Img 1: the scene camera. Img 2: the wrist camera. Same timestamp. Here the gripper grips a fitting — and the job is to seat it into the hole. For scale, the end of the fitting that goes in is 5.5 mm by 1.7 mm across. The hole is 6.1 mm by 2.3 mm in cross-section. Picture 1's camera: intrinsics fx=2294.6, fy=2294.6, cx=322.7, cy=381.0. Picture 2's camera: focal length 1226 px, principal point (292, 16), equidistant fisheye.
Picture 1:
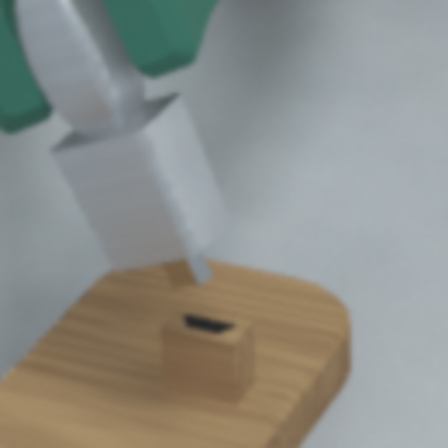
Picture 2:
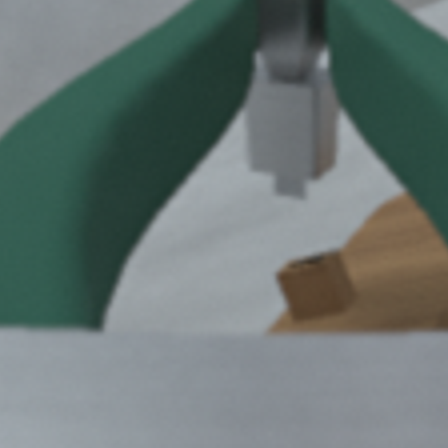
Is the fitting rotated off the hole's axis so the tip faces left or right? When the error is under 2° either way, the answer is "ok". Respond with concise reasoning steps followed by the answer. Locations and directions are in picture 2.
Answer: Tip at (292, 195)
30 mm back along its center line: (292, 9)
If it were straight, that would be at (220, 17)
The difference has a component of 67.8 px right
At about 6.61 px/mm, that's 67.8 / 6.61 = 10.3 mm
Its top leans asin(10.3 / 30) = 20° that way, so its tip points left
Final answer: Left
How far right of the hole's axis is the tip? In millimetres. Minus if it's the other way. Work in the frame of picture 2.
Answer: 1.8
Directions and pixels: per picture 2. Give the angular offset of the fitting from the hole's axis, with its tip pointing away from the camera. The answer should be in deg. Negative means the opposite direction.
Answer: 12
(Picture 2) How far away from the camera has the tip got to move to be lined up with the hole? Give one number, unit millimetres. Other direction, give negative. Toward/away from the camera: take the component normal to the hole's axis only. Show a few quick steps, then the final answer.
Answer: Picture 2: tip at (292, 195), hole at (306, 261)
Picture 1: tip at (190, 283), hole at (206, 324)
Let g be the gap along the axis, d the offset away from picture 2's camera, and s the offset to the right in picture 2
s ≈ 1.8 mm
In picture 2 it looks 10.5 mm out along the axis: 0.96 g + 0.27 d = 10.5
In picture 1 it looks 4.7 mm out along the axis: 0.84 g - 0.54 d - 0.02 s = 4.7
Solving: g = 9.3 mm, d = 5.7 mm
Final answer: -5.7
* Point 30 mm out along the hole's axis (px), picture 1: (193, 89)
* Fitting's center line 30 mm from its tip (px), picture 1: (75, 38)
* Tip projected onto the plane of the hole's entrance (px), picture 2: (313, 248)
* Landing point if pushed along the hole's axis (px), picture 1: (194, 353)
